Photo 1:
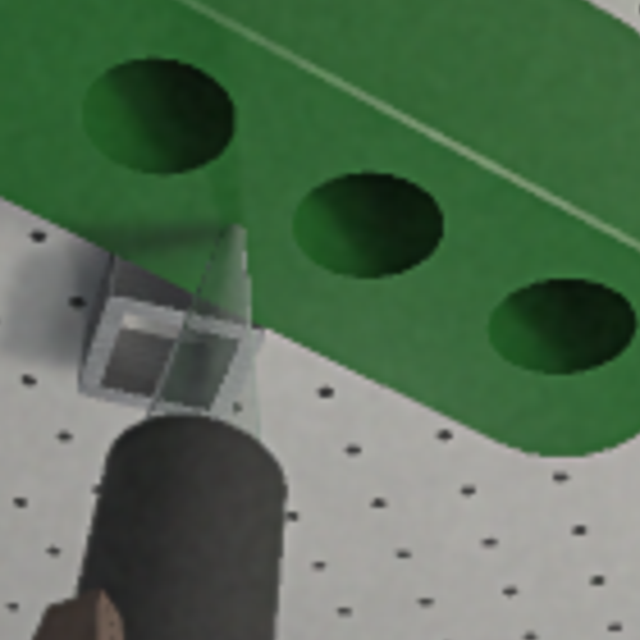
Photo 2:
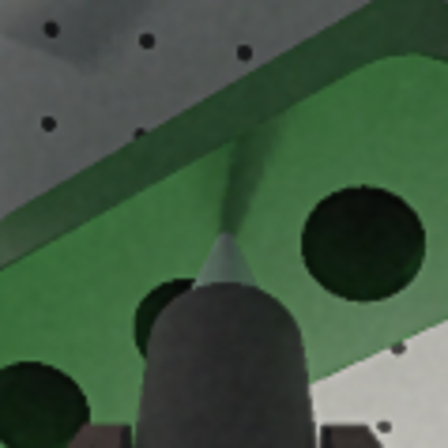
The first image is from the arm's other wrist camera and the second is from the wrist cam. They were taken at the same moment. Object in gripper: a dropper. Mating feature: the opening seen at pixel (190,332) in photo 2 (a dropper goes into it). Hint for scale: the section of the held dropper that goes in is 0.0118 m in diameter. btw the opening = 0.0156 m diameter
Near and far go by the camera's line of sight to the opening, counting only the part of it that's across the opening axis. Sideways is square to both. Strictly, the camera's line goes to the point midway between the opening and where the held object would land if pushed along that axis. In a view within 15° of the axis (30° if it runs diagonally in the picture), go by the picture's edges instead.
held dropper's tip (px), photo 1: [232, 232]
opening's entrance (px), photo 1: [367, 226]
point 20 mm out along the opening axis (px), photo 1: [379, 384]
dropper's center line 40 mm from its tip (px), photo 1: [185, 545]
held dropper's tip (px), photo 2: [225, 241]
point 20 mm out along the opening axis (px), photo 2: [161, 405]
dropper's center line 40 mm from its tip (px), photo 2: [225, 384]
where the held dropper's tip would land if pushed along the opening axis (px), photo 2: [226, 240]
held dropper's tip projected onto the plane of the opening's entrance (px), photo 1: [232, 230]
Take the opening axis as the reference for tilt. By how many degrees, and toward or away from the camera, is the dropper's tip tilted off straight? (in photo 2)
4 degrees, away from the camera.
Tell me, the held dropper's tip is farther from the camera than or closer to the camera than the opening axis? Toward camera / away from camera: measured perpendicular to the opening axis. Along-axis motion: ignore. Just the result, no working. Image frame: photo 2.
closer
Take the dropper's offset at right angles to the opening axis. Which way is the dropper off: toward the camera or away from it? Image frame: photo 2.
Toward the camera, 14.0 mm.
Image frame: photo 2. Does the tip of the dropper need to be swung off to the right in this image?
Yes.
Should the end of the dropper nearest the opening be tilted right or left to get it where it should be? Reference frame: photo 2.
right
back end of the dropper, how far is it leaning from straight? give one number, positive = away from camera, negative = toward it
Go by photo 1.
-7°
